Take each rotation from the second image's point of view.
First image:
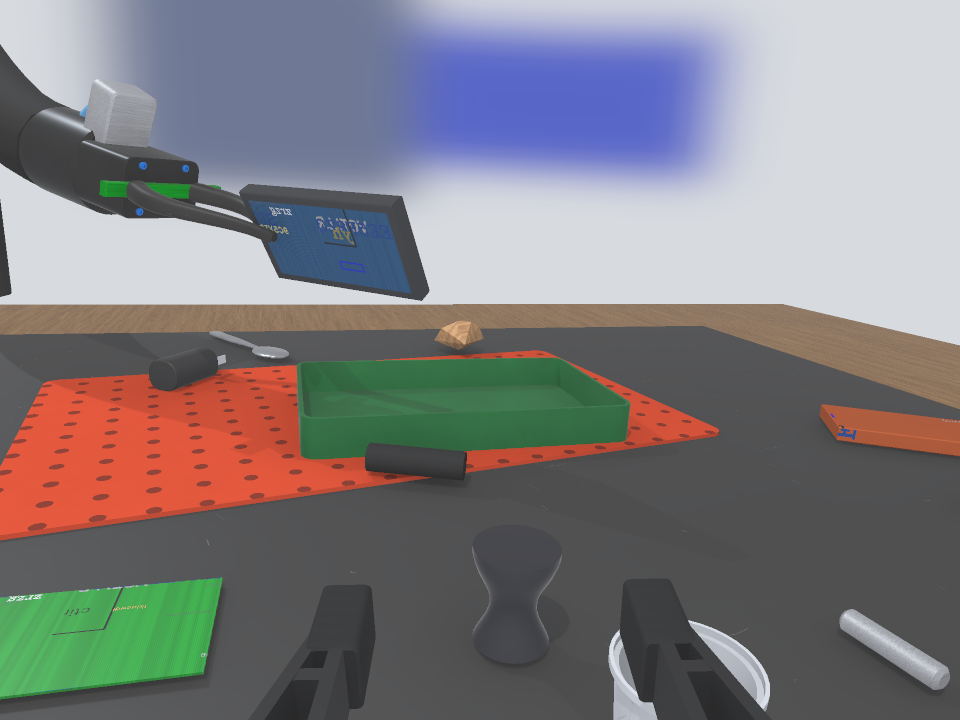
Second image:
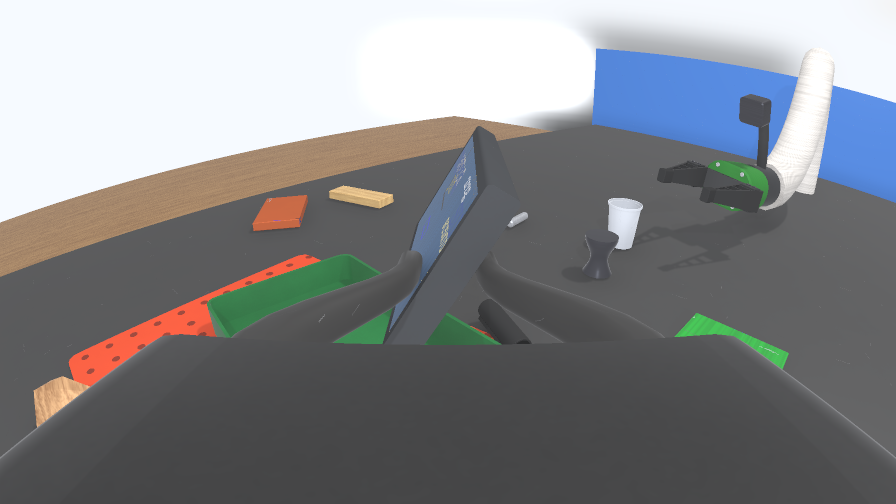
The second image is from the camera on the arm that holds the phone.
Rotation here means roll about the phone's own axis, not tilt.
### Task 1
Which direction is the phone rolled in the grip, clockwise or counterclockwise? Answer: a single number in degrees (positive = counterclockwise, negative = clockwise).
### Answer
-30.6
